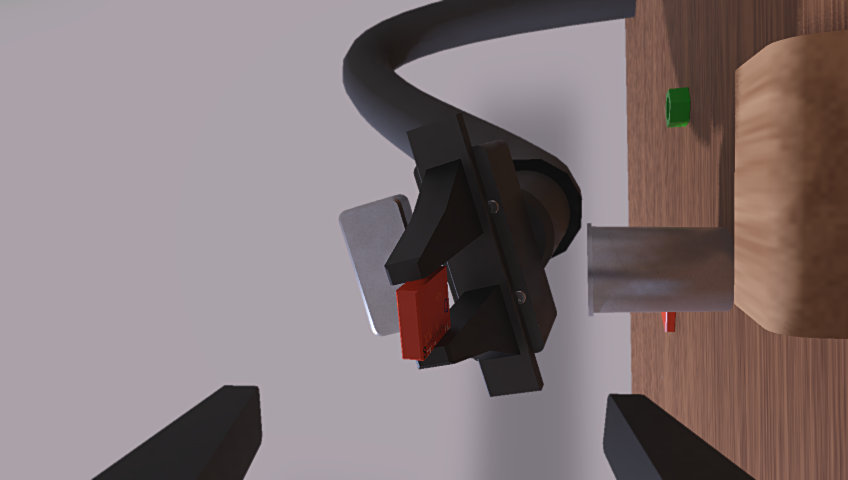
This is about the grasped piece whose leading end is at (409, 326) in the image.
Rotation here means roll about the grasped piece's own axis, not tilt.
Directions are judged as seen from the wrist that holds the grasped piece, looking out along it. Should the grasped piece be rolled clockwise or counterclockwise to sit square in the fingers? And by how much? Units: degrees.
Clockwise, 14°

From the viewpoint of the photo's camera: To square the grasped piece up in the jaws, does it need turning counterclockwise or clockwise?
Counterclockwise

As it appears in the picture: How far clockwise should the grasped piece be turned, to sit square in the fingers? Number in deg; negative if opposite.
-14
